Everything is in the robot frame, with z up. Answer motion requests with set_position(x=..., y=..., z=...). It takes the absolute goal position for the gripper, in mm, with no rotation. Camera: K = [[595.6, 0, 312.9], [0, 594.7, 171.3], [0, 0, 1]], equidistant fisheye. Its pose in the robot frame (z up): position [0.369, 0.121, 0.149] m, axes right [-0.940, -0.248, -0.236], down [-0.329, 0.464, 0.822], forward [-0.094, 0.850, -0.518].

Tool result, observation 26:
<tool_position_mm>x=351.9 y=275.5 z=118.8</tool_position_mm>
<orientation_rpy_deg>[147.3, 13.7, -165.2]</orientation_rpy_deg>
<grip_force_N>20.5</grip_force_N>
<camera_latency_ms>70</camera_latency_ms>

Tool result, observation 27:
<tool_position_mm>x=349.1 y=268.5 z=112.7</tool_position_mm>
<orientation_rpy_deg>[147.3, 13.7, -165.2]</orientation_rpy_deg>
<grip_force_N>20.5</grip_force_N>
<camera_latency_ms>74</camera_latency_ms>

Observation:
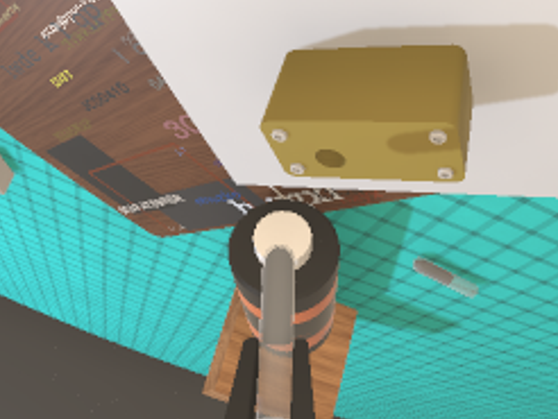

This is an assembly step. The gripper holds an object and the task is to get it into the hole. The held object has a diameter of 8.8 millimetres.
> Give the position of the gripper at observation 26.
x=351.9 y=275.5 z=118.8
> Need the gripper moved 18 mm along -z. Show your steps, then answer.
Now at x=349.1 y=268.5 z=112.7
Move by x=0.0 y=0.0 z=-18.0
x: 349.1 + 0.0 = 349.1
y: 268.5 + 0.0 = 268.5
z: 112.7 - 18.0 = 94.7
Answer: set_position(x=349.1, y=268.5, z=94.7)
